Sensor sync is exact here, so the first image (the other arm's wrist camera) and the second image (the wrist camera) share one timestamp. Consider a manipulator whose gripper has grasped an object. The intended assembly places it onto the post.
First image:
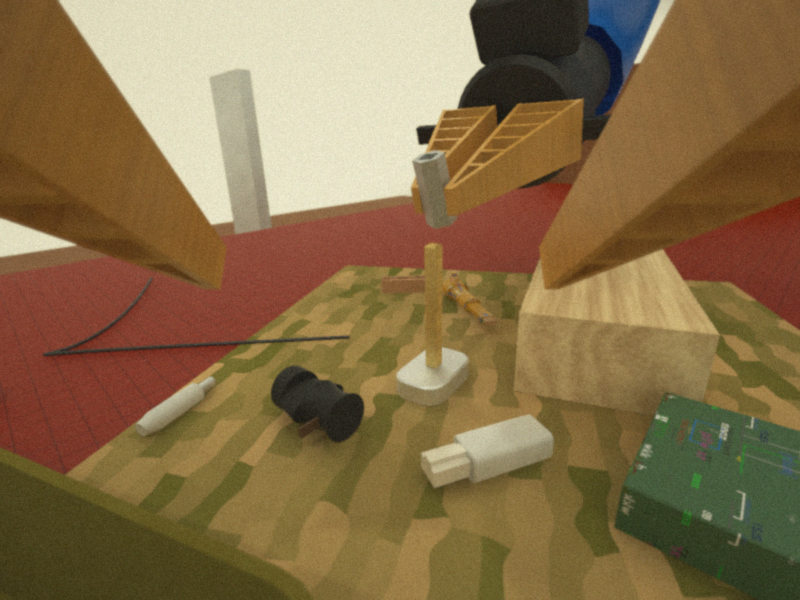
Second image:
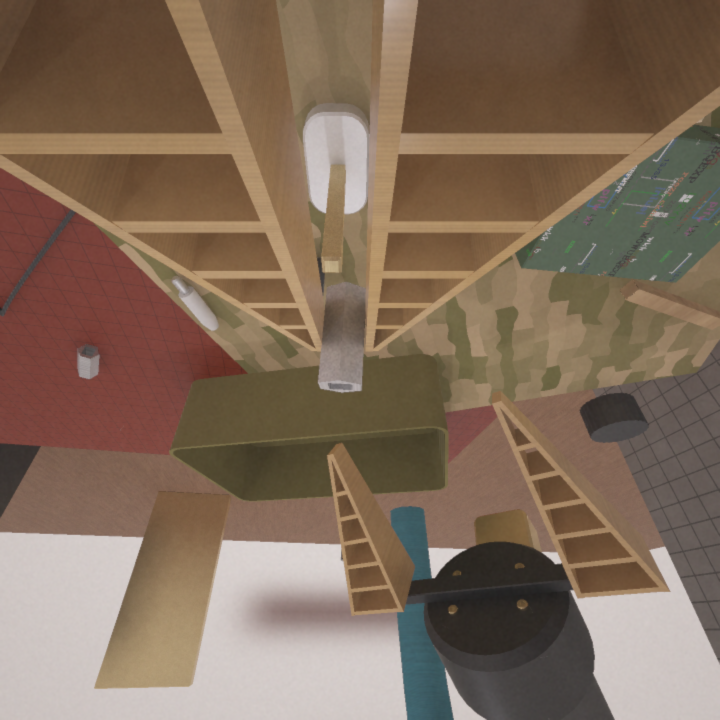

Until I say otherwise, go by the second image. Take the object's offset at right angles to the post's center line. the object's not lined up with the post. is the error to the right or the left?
to the right

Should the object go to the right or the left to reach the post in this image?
The left

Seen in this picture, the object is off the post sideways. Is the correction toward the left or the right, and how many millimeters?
Toward the left, 5 mm

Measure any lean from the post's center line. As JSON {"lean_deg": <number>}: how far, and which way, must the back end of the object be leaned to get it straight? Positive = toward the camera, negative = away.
{"lean_deg": 19}

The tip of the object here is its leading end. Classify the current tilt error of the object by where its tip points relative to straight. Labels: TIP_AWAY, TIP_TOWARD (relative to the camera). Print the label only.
TIP_TOWARD

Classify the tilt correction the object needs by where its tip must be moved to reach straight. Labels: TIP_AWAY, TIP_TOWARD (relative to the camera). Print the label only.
TIP_AWAY

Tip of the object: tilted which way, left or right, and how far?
2° to the right
